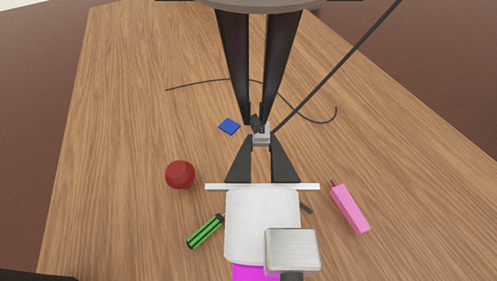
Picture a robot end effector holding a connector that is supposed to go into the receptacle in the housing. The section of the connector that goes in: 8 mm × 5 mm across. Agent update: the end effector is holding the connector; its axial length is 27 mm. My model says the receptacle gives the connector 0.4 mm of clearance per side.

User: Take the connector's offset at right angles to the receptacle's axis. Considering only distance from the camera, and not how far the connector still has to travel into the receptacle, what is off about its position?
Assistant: It is too close to the camera

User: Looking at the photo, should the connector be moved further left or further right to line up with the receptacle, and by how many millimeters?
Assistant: Further right, 6.6 mm

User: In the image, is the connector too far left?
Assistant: Yes

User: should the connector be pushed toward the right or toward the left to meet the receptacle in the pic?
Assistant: toward the right

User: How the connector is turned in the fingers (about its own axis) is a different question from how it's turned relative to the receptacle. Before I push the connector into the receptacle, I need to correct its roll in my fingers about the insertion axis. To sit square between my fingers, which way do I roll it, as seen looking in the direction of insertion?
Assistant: Clockwise

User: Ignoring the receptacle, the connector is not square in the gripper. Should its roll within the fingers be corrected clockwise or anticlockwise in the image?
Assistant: Clockwise

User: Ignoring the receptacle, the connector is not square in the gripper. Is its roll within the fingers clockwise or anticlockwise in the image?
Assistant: Anticlockwise

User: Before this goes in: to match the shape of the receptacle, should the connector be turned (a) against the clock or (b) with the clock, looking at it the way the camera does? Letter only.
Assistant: b

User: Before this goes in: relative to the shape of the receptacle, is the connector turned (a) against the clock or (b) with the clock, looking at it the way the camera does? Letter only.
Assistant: a

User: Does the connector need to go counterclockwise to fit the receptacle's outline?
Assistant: No
